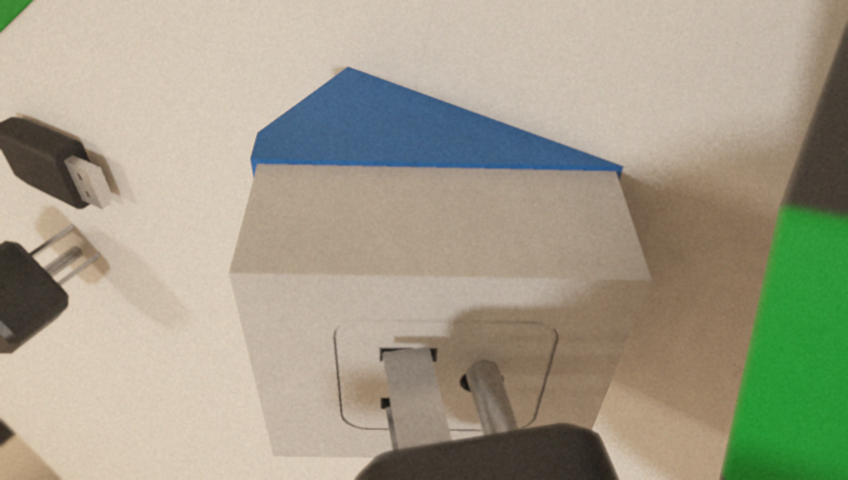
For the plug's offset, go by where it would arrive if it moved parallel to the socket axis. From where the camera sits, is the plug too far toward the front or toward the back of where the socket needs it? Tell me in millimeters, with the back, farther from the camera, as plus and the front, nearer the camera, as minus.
-3.9 mm
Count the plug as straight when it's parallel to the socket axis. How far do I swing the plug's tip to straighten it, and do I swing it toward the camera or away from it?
2°, toward the camera
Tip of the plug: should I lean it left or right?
Right.
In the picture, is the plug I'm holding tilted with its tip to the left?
Yes
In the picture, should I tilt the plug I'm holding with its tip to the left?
No
